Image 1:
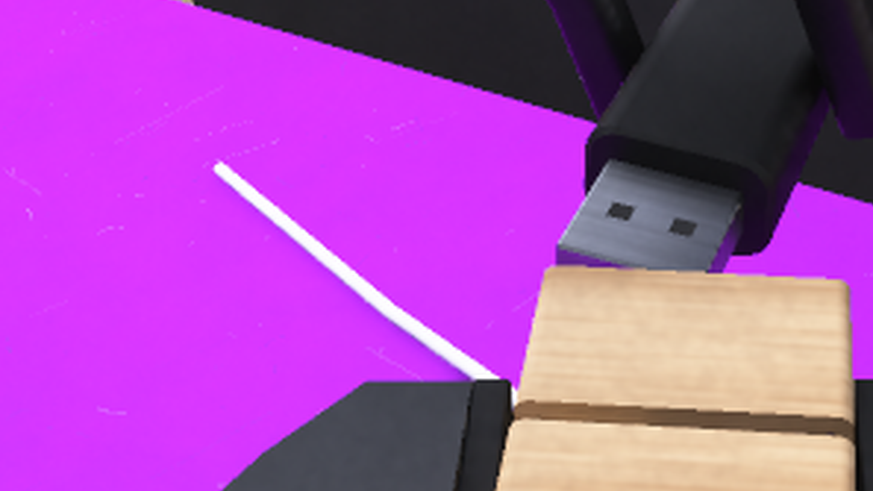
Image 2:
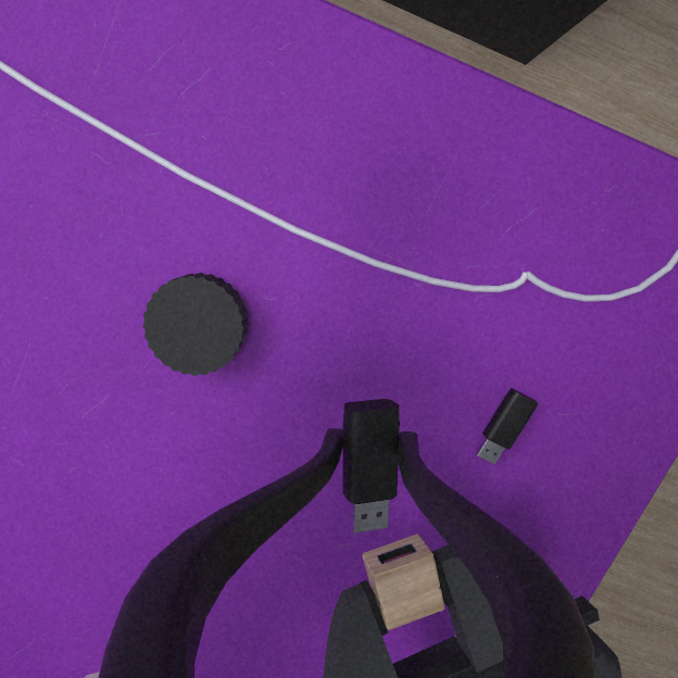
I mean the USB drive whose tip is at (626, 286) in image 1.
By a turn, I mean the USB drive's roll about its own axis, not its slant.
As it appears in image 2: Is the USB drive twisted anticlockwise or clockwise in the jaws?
anticlockwise
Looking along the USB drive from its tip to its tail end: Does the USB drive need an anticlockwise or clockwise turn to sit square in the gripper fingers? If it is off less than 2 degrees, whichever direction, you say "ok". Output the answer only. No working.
anticlockwise
